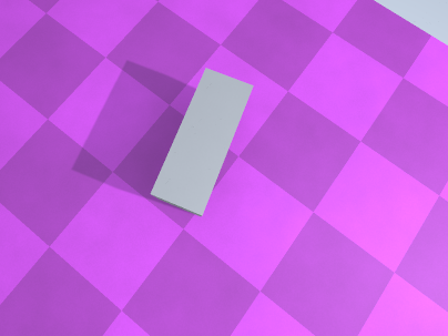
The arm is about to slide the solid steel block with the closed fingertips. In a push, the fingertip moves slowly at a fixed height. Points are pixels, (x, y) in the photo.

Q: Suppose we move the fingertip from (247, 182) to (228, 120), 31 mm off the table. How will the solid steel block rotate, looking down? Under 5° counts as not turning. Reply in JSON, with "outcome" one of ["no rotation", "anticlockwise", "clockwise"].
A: {"outcome": "anticlockwise"}
